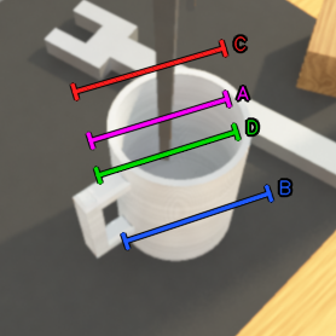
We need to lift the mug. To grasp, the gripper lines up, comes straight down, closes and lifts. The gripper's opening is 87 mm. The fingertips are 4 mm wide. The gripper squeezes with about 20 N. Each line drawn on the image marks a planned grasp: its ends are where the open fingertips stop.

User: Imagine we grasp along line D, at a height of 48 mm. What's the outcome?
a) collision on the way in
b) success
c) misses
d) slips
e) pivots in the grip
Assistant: b
